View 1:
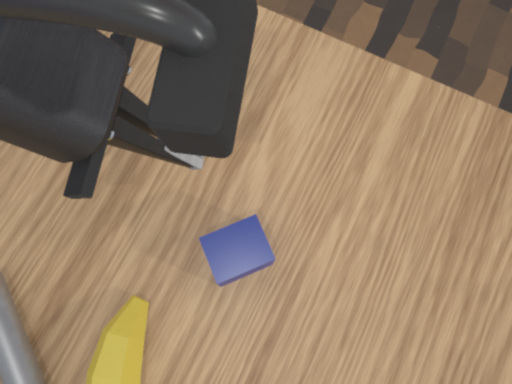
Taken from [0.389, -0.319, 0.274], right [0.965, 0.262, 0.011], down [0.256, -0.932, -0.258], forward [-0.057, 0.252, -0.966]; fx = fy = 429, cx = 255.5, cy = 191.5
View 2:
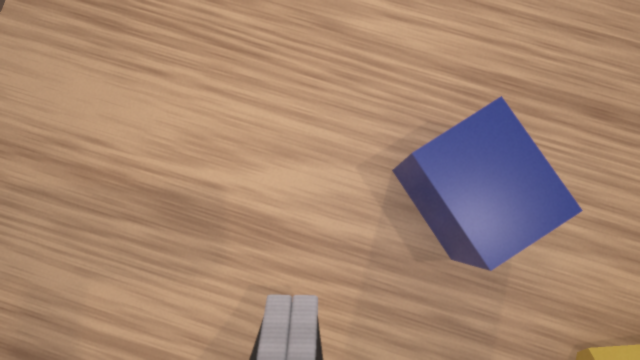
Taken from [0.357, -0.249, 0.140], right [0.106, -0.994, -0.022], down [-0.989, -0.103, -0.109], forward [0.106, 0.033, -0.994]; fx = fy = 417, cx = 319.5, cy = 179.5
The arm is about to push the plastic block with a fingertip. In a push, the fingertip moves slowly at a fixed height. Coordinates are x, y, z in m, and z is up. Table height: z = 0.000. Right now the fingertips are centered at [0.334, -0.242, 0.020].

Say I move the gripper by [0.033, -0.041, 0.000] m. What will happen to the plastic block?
It slides along with almost no turn.

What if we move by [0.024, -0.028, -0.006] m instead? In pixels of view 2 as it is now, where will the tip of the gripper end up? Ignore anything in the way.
[397, 229]

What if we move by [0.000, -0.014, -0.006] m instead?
[342, 307]

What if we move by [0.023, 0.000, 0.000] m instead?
[301, 224]
